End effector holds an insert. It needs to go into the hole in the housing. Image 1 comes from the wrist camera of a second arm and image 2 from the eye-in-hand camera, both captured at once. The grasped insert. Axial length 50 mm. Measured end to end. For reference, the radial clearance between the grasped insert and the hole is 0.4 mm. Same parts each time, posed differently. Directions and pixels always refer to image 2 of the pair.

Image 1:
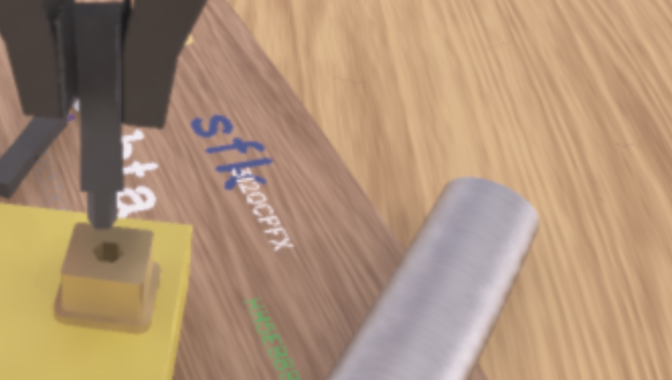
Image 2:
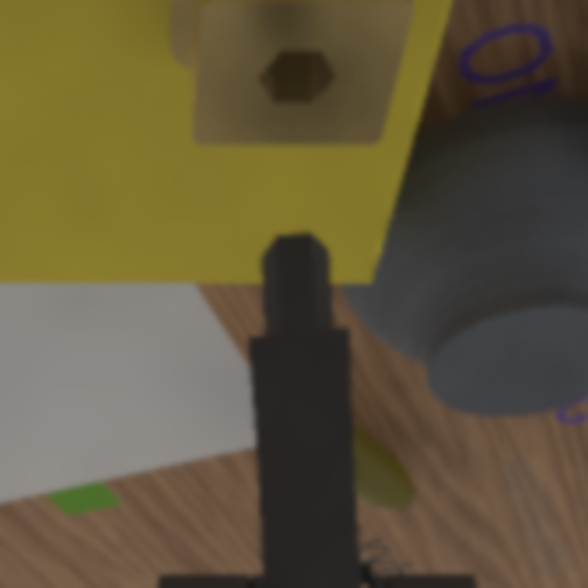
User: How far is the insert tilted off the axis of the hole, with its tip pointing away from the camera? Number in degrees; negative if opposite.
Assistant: -1.6
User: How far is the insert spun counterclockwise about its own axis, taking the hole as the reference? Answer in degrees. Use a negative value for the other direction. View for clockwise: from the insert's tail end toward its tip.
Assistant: 10.3
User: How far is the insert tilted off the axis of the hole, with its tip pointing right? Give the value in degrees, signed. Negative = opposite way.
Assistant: 0.2
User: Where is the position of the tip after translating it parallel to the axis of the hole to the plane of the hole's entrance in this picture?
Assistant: [287, 124]
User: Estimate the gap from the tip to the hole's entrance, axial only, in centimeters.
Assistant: 1.44 cm

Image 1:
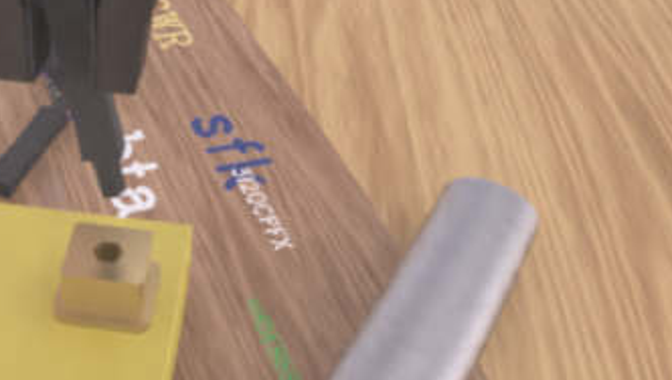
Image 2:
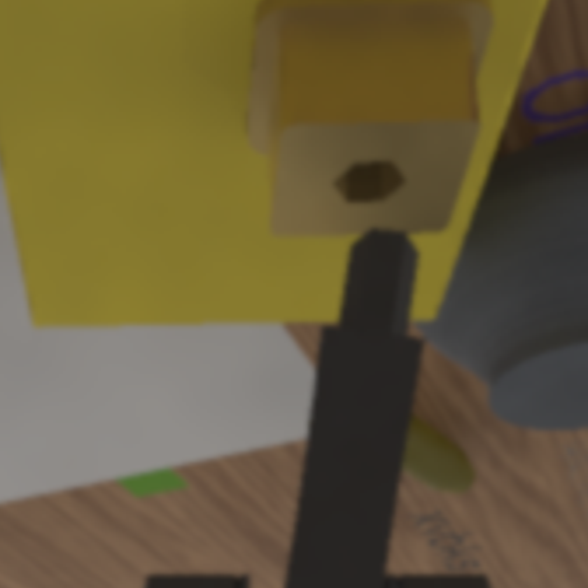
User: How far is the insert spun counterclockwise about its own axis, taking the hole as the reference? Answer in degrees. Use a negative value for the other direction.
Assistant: 1.3
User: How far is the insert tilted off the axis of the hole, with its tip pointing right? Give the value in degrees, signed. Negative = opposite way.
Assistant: 10.5
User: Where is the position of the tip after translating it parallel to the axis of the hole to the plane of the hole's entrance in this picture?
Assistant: [377, 134]
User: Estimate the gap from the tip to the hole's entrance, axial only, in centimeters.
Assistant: 1.18 cm
